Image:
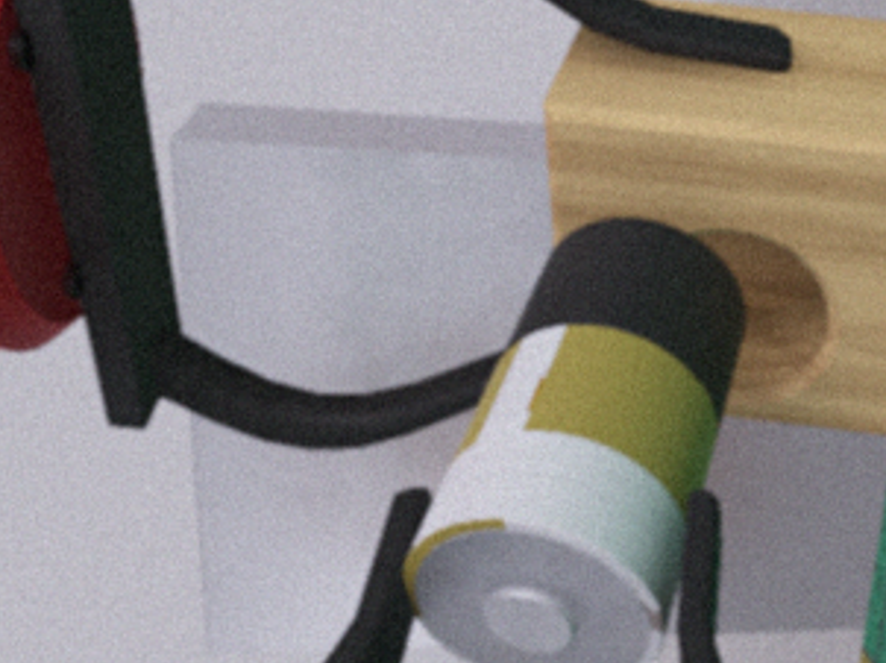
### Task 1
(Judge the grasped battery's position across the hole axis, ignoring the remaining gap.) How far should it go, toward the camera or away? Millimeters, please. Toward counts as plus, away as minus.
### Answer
-9.4 mm
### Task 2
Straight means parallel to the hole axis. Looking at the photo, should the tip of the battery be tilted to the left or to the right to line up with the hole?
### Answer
To the left.
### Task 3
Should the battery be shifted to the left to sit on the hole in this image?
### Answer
No
